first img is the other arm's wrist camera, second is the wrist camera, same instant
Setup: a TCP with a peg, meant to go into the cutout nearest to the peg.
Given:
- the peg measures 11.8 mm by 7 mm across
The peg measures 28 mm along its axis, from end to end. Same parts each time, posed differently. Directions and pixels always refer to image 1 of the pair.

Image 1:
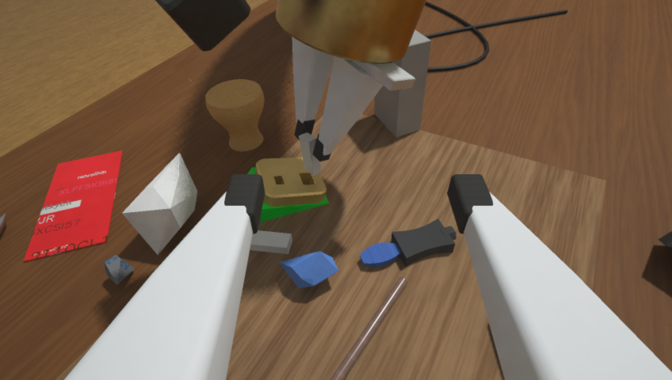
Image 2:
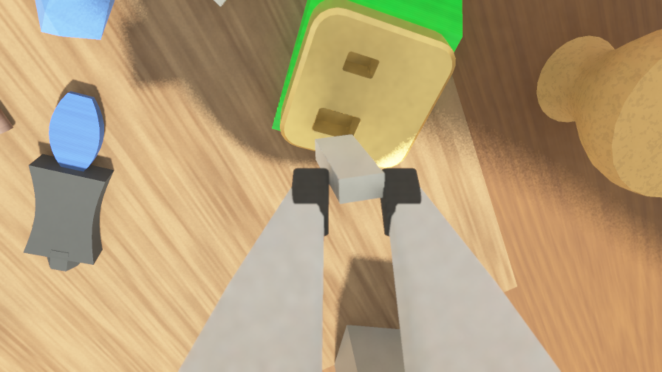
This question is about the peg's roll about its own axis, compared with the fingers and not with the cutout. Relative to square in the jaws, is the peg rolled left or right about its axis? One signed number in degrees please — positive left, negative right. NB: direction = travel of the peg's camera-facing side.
-2
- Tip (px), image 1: (313, 170)
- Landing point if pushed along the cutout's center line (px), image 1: (311, 178)
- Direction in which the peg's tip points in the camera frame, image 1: [0.10, 0.78, 0.62]

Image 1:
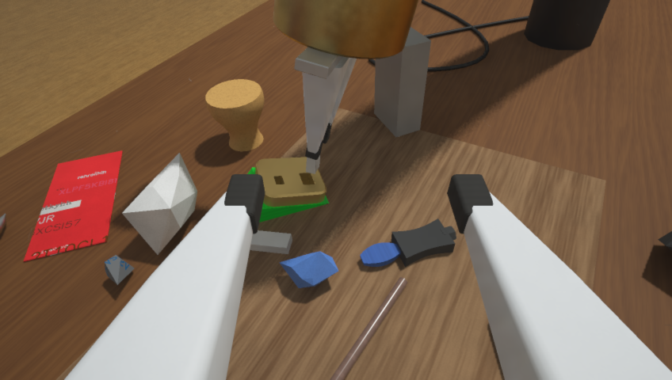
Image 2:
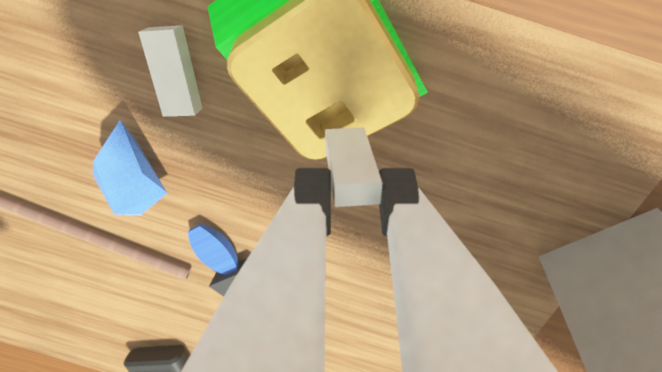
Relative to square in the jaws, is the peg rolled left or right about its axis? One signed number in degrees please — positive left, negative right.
0
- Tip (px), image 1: (312, 169)
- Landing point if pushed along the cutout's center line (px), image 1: (311, 176)
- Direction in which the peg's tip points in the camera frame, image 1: [-0.11, 0.83, 0.54]

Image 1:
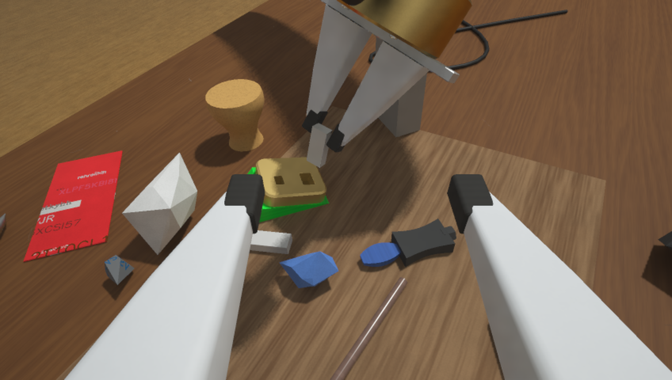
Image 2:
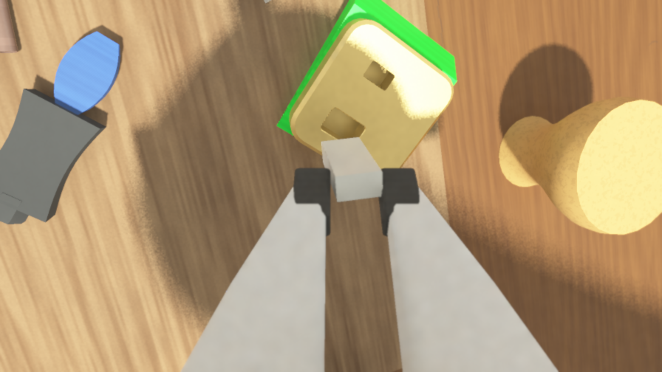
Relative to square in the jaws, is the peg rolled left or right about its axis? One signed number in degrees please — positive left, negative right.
-4
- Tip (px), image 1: (315, 162)
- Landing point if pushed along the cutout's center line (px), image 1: (312, 179)
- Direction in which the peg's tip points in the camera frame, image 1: [-0.19, 0.75, 0.63]
